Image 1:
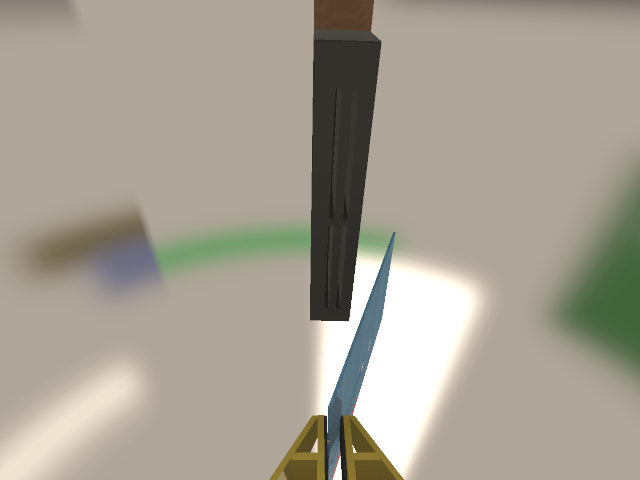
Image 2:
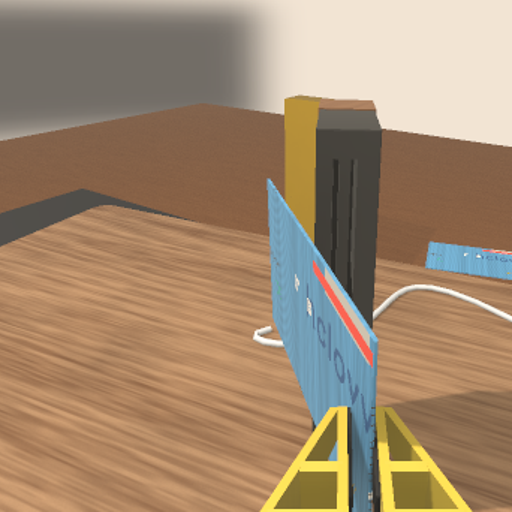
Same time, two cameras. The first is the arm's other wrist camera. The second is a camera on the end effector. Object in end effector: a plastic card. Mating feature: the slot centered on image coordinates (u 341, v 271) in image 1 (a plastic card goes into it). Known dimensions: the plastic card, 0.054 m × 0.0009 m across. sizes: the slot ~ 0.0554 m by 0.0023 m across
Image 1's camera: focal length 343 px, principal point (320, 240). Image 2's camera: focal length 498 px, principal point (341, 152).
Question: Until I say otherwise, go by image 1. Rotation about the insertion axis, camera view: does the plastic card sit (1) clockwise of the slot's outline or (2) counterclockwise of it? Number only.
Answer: 2
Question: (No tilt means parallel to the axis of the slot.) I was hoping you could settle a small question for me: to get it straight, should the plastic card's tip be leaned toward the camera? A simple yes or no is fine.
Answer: Yes
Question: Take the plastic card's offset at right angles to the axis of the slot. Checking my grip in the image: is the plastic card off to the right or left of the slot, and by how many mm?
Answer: Right, 22.2 mm
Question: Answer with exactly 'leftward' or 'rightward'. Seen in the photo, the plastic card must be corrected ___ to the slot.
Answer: leftward
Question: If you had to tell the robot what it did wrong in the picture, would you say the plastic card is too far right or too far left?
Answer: I'd say it's too far right.
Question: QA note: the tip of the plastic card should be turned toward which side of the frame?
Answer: Left
